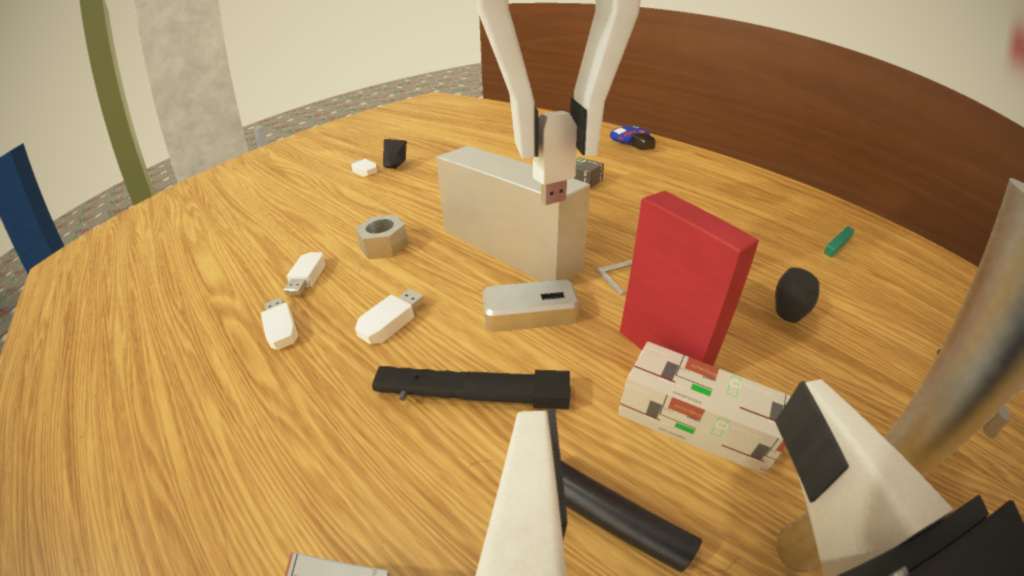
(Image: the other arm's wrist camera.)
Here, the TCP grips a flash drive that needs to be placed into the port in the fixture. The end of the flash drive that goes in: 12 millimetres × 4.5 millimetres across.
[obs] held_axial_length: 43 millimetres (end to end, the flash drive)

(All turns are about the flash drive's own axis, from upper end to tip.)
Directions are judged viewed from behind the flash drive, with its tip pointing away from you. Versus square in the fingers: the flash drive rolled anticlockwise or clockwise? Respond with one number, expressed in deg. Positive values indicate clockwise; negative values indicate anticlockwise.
-22
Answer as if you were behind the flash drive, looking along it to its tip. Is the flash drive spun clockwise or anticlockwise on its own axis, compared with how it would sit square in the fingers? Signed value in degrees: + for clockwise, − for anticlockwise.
-22
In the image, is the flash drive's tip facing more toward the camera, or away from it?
away
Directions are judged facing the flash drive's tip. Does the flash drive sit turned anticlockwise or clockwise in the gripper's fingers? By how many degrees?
clockwise, 22°
